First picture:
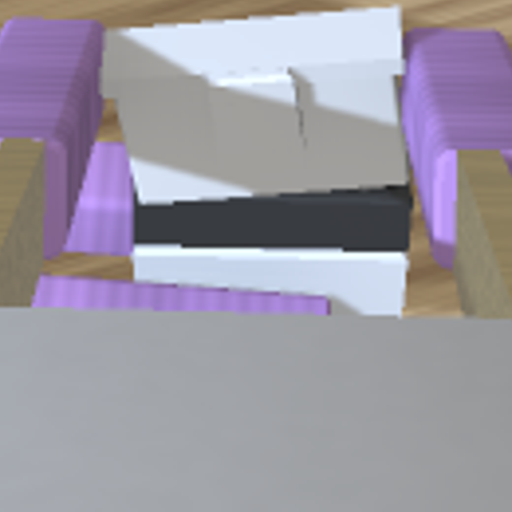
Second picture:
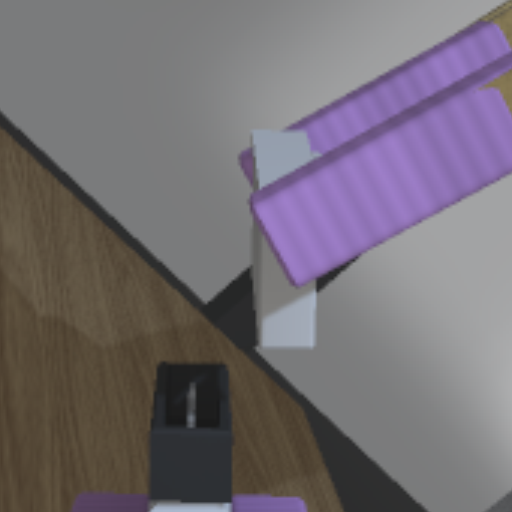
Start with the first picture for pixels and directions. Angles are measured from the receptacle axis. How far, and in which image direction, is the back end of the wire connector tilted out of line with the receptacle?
8° to the left

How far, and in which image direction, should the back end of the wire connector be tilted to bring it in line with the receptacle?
8° to the right

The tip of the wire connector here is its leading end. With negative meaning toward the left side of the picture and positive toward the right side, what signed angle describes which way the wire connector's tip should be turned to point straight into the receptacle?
-8°

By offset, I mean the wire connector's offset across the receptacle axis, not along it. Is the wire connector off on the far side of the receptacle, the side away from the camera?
No

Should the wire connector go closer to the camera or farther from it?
Farther

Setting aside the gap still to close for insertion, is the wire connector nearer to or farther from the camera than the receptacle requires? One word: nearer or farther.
nearer
